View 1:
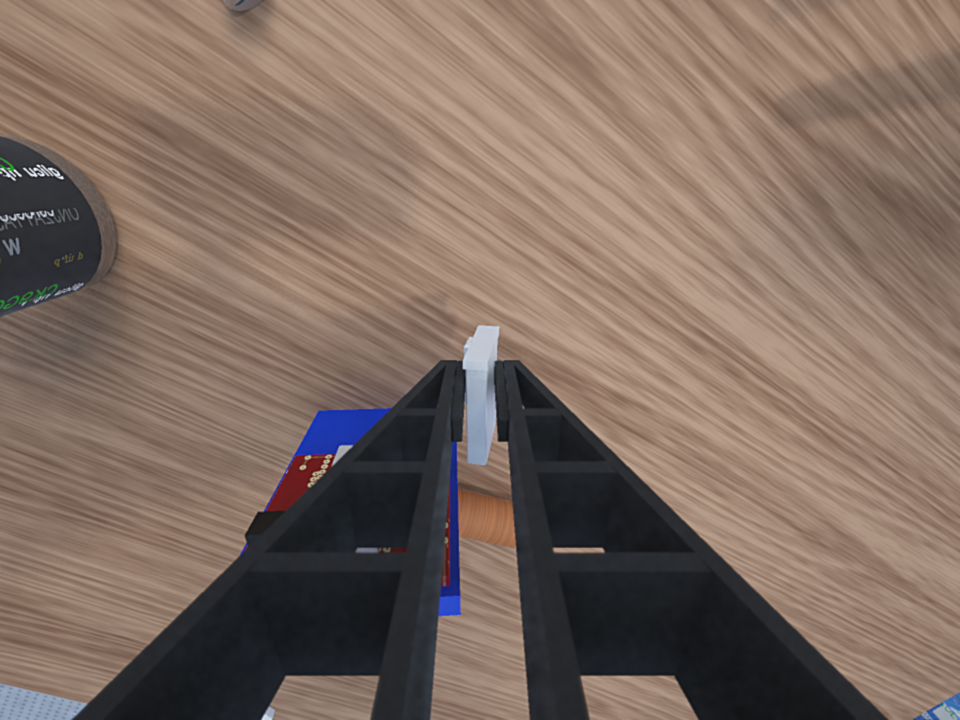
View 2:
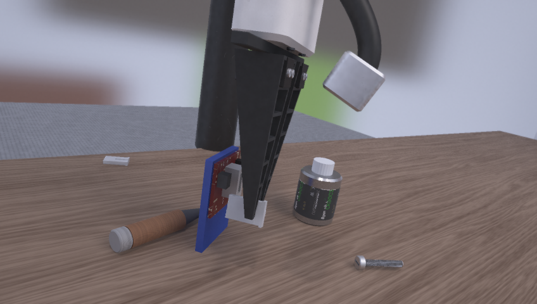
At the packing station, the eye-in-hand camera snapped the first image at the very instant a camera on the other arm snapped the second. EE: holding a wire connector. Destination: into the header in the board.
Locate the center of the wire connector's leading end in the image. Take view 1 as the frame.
(482, 442)
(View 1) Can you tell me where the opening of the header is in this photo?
(354, 476)
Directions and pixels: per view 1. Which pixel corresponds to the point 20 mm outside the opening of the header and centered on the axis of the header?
(342, 402)
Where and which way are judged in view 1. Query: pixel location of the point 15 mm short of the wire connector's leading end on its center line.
(482, 390)
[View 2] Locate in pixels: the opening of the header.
(240, 183)
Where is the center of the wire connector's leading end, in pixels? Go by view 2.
(228, 205)
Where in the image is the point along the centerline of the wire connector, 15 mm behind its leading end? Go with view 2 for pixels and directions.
(247, 210)
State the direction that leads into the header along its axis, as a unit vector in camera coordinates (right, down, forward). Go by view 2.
[-0.94, -0.23, 0.24]
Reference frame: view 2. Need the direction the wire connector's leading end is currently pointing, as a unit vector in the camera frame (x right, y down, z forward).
[-0.95, -0.18, 0.26]
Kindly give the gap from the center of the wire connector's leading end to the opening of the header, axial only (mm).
3.8
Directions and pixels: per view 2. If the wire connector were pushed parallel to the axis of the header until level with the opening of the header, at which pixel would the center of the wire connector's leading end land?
(223, 204)
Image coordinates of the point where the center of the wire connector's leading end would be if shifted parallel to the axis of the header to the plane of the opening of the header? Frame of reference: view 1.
(482, 454)
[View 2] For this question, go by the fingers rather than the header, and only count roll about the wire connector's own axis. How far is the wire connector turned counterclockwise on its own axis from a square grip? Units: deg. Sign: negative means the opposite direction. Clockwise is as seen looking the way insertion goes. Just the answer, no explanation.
-9.5
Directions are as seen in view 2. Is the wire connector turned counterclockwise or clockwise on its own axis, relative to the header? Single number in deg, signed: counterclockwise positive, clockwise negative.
-13.1
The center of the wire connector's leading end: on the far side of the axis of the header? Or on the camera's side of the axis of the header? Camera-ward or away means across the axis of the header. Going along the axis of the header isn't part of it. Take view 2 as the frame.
camera's side
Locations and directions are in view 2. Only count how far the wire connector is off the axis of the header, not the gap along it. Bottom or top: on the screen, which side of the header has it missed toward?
bottom
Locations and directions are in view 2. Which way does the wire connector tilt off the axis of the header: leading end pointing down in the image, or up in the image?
down
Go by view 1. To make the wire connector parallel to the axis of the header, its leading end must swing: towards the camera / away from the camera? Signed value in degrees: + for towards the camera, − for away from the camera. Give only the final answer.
2.7
